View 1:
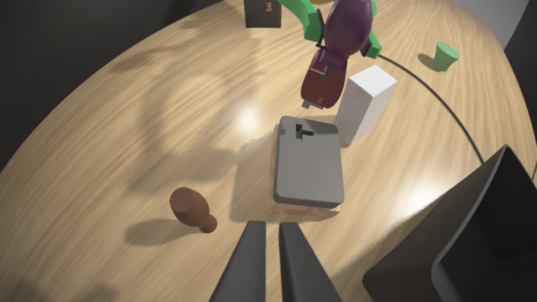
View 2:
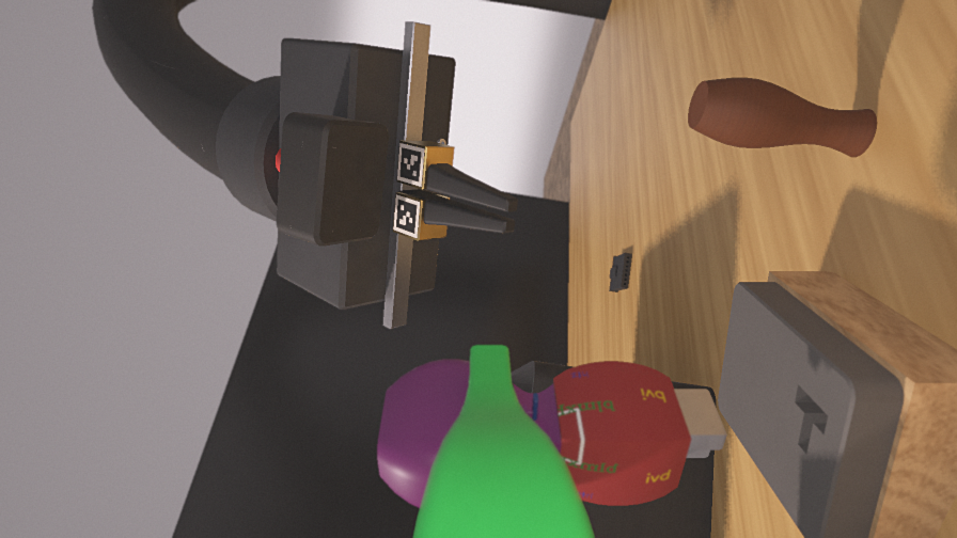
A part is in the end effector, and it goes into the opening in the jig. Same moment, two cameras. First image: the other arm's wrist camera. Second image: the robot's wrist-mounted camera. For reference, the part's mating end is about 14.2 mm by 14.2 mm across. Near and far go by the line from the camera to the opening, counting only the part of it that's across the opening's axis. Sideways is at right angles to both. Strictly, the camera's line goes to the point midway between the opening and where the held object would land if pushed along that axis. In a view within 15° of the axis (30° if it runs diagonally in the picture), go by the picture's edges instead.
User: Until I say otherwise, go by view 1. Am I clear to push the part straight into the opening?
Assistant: Not yet. Twist the part 15.2° counterclockwise, as seen from its rear end. Shift the part 3.1 mm right and 4.2 mm toward the camera. Then push it straight in.
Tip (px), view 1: (313, 104)
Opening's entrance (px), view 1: (305, 132)
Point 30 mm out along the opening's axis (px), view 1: (317, 105)
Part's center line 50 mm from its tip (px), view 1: (340, 41)
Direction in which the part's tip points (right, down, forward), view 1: [-0.15, 0.52, 0.84]
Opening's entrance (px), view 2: (807, 424)
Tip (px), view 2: (711, 431)
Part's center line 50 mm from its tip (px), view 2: (503, 431)
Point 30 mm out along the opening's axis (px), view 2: (686, 424)
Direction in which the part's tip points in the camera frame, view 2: [1.00, 0.00, 0.00]
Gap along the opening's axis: 25.7 mm
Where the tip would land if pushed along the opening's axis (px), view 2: (818, 431)
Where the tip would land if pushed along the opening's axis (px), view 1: (303, 127)
